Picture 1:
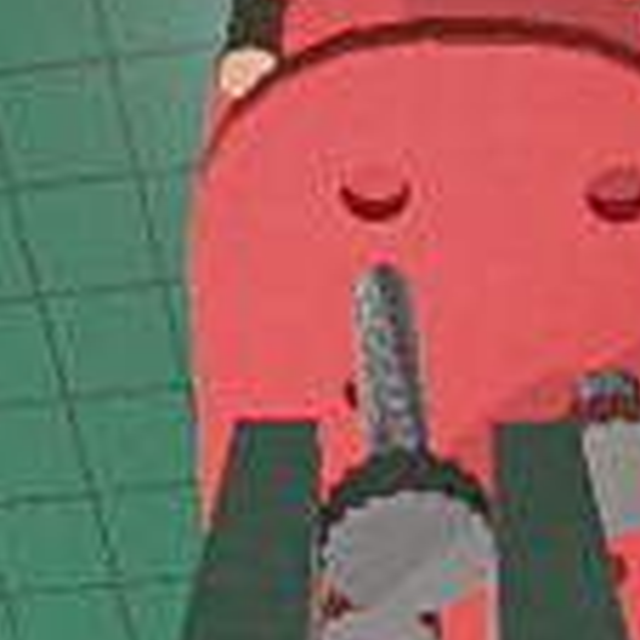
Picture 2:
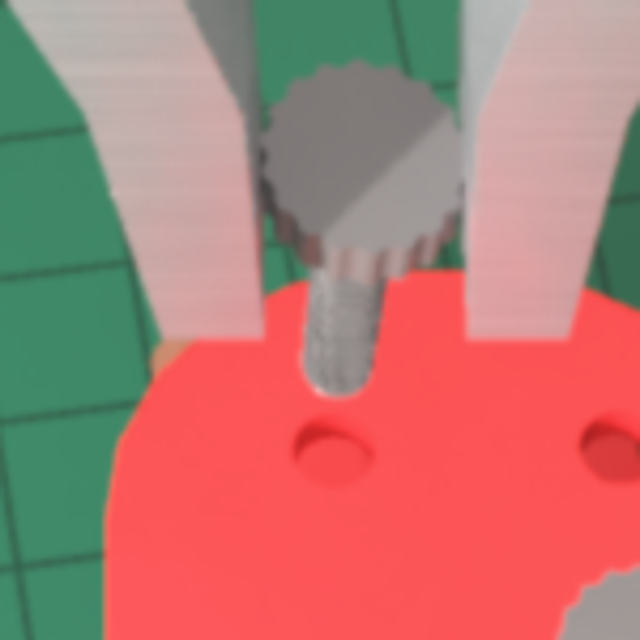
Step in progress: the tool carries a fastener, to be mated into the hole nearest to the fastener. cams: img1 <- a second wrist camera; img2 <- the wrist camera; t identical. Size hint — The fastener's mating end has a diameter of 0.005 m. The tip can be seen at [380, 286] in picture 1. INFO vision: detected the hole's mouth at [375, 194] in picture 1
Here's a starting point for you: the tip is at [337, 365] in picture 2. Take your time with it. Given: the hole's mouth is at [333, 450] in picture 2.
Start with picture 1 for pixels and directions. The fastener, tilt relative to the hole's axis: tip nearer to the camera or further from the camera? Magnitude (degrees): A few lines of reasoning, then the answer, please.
If it were straight, the fastener would be seen about 34° from end-on
It's seen about 39° from end-on
Its tail end leans 39 - 34 = 5° further from the camera, so its tip points nearer to the camera
Final answer: 5° nearer
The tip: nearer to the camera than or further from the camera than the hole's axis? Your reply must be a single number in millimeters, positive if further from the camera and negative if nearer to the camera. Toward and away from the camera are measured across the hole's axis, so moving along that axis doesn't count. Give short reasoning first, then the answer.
Picture 1: tip at [380, 286], hole at [375, 194]
Picture 2: tip at [337, 365], hole at [333, 450]
Let g be the gap along the axis, d the offset away from picture 1's camera, and s the offset to the right in picture 1
s ≈ 0.6 mm
In picture 1 it looks 7.2 mm out along the axis: 0.53 g + 0.85 d = 7.2
In picture 2 it looks 5.5 mm out along the axis: 0.45 g - 0.89 d - 0.05 s = 5.5
Solving: g = 13.0 mm, d = 0.4 mm
Final answer: +0.4
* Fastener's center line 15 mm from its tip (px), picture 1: [393, 415]
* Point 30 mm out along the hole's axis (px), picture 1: [369, 417]
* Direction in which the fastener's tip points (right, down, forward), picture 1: [-0.06, -0.58, 0.82]
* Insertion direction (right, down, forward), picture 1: [0.02, -0.51, 0.86]
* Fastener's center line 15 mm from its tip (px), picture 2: [350, 265]
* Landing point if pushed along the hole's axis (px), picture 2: [342, 454]
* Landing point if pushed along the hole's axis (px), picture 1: [382, 197]
